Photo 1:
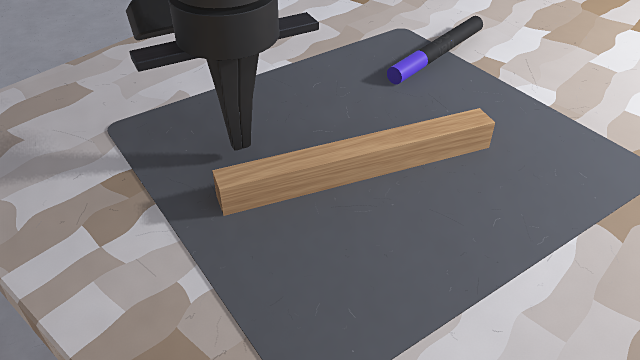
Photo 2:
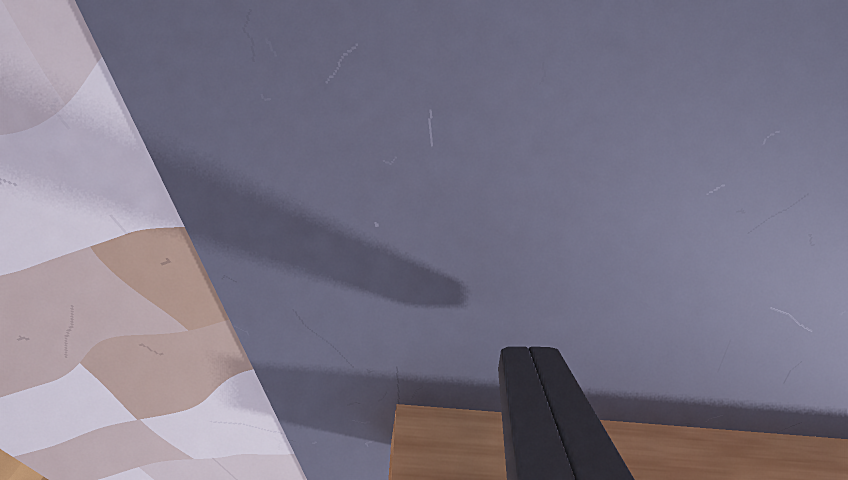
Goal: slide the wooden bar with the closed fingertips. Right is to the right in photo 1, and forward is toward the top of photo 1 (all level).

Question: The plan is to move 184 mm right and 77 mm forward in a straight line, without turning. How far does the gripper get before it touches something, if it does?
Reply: All the way
